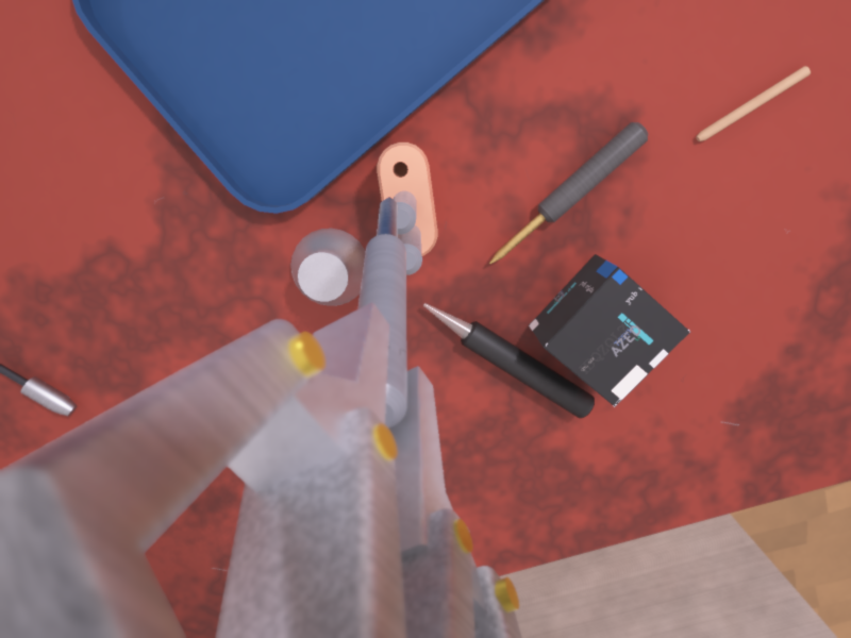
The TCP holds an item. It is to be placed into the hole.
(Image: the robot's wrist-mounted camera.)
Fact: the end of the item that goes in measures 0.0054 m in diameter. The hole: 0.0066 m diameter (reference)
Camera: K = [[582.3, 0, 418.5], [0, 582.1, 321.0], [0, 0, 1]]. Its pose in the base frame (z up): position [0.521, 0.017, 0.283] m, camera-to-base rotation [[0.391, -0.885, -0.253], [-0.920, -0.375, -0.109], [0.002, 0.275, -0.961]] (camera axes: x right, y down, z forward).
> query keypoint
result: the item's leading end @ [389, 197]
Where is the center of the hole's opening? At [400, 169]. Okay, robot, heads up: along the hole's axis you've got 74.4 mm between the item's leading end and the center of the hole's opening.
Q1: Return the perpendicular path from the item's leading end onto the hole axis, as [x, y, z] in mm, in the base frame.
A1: [6.5, 1.4, 0.0]

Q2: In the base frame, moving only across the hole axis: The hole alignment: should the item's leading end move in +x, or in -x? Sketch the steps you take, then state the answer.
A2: Move right ≈ 1.3 mm, along [0.39, -0.92, 0.00]
Move down in the image ≈ -6.6 mm, along [-0.92, -0.39, 0.00]
x: 1.3 × 0.39 + -6.6 × -0.92 = 6.6 mm
So: +x

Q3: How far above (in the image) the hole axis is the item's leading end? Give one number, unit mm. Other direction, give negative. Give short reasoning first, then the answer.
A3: Leading end at [389, 197], hole at [400, 169]
Gap along the axis ≈ 74.4 mm
Pushed straight in, it lands at [397, 185]
Its miss has a component of 15.9 px down in the image
Scale that way ≈ 2.42 px/mm
Offset = 15.9 / 2.42 = 6.6 mm
So: -6.6

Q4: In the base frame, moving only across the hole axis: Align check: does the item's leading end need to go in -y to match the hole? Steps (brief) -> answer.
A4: Move right ≈ 1.3 mm, along [0.39, -0.92, 0.00]
Move down in the image ≈ -6.6 mm, along [-0.92, -0.39, 0.00]
y: 1.3 × -0.92 + -6.6 × -0.39 = 1.4 mm
So: no

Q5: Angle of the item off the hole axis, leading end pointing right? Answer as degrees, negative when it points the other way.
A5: -1

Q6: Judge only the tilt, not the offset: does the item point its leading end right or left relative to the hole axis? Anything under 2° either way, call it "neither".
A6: neither

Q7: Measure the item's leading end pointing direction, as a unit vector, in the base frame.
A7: [0.24, 0.12, -0.96]

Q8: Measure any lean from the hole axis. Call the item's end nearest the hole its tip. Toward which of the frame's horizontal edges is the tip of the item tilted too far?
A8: Toward the top edge

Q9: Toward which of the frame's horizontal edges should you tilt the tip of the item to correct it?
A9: Toward the bottom edge
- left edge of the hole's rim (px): [392, 169]
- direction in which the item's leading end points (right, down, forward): [-0.02, -0.53, 0.85]
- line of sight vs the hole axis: 2°
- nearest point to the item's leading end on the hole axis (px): [393, 175]
